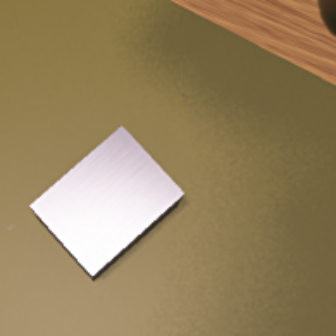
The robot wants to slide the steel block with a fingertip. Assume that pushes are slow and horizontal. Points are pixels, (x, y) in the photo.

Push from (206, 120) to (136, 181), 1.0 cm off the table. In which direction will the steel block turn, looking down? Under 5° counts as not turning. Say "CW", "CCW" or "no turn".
no turn
